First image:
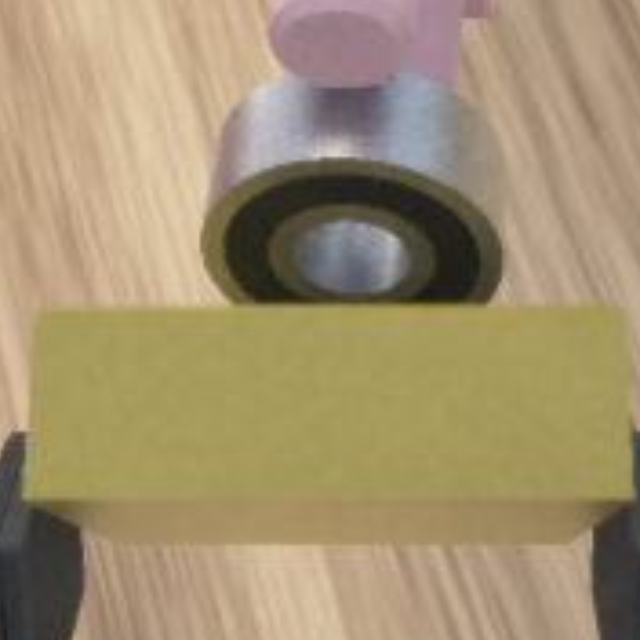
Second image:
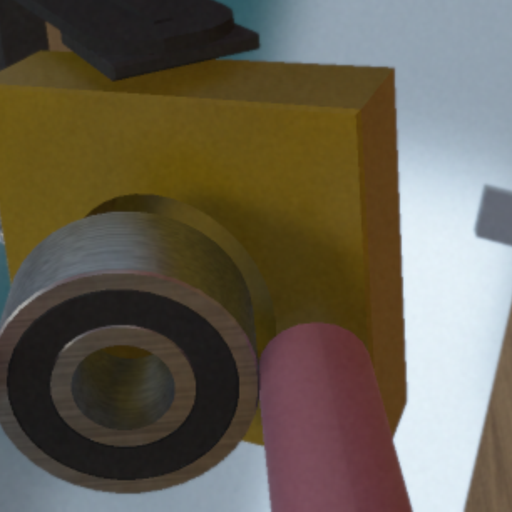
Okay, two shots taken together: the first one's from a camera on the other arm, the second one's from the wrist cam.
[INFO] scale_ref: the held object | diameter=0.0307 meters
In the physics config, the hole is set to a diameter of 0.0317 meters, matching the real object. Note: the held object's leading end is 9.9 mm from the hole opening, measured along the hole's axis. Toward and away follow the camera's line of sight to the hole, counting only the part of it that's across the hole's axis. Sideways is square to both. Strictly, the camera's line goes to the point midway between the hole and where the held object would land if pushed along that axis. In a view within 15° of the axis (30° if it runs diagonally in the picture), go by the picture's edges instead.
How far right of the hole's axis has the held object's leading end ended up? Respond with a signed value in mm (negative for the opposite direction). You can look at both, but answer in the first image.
-3.4

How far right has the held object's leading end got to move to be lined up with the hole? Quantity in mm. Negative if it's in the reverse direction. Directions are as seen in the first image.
+3.4
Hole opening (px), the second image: (165, 301)
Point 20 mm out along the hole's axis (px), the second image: (87, 391)

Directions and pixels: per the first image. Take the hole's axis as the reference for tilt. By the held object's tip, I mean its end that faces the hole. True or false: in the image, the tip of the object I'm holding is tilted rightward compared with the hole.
False

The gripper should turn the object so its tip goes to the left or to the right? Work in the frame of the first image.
So the tip goes to the right.

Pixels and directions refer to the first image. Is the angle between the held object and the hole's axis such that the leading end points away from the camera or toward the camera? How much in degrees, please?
25° toward

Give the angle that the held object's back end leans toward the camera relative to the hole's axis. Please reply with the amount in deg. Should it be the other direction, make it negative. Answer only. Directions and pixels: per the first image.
-25
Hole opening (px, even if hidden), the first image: (385, 357)
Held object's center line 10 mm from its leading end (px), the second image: (124, 373)

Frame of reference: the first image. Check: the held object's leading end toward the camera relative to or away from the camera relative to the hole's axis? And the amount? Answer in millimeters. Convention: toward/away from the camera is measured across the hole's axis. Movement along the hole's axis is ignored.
0.5 mm away

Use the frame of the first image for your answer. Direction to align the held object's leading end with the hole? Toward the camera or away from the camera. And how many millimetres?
0.5 mm toward
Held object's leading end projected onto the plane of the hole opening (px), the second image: (166, 279)
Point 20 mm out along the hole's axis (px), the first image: (385, 160)
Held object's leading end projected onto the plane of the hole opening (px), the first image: (351, 357)
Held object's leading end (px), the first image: (351, 258)
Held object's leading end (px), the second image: (130, 319)
